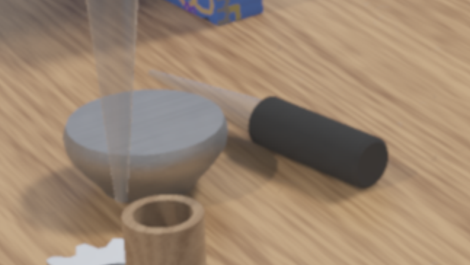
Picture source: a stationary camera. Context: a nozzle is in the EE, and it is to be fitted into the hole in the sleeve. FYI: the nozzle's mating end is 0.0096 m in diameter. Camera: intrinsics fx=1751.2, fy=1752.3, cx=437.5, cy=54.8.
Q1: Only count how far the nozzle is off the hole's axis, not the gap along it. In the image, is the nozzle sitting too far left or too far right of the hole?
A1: Left

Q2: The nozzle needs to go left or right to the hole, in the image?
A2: Right
